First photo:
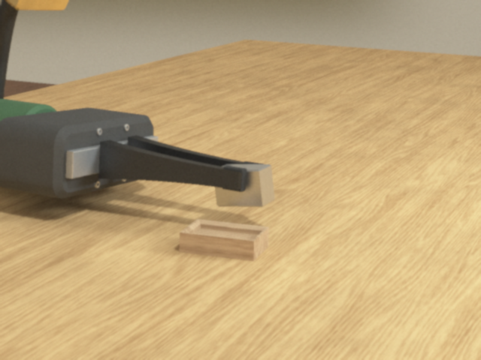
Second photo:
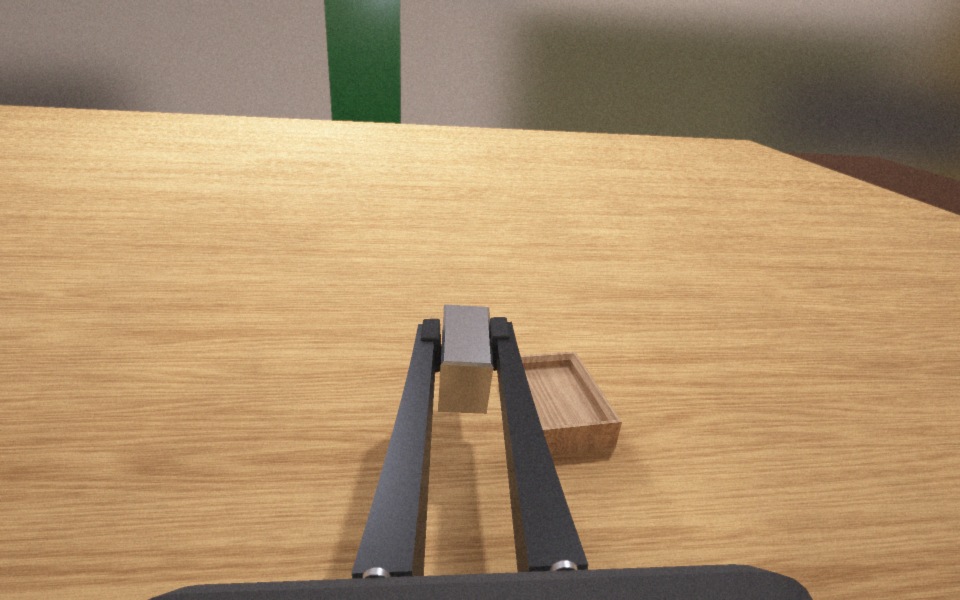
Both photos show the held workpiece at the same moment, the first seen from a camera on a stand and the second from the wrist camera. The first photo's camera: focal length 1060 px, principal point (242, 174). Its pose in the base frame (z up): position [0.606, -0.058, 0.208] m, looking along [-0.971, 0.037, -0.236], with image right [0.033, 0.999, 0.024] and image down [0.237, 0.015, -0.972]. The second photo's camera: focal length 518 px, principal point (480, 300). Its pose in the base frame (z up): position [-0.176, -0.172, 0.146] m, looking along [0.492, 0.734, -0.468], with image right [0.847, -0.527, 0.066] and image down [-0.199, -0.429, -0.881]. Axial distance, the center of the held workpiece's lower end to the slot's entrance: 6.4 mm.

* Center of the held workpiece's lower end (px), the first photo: (245, 203)
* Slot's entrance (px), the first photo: (224, 229)
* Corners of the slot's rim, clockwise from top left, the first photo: (186, 231), (200, 221), (262, 228), (250, 238)
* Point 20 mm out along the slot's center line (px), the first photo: (225, 199)
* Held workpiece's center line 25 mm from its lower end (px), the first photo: (242, 167)
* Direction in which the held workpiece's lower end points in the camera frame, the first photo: [0.10, 0.98, 0.19]
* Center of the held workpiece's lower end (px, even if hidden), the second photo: (462, 381)
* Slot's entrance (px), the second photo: (560, 386)
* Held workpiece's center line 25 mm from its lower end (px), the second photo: (467, 333)
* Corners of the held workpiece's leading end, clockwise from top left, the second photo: (443, 352), (481, 354), (483, 413), (440, 411)
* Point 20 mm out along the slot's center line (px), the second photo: (567, 346)
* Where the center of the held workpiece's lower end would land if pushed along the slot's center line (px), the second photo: (461, 394)
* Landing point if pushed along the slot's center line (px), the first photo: (245, 213)

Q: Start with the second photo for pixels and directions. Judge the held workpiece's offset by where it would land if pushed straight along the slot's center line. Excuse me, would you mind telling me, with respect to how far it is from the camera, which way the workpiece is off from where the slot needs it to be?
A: Too near the camera

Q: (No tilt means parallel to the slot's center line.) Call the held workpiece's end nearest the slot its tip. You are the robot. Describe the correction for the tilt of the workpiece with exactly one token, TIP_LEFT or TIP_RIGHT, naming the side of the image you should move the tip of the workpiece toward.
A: TIP_RIGHT

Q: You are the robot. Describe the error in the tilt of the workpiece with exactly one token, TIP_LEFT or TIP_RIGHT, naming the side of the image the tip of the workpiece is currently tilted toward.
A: TIP_LEFT

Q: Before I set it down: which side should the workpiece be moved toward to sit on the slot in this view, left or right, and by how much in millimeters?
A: Right, 40.6 millimeters

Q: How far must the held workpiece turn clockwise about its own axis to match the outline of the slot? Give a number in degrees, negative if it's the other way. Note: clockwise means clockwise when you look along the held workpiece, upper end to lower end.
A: -10

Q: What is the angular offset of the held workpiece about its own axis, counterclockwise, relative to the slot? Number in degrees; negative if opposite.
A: -10

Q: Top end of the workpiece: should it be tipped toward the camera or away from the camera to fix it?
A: away

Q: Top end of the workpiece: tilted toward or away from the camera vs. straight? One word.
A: toward
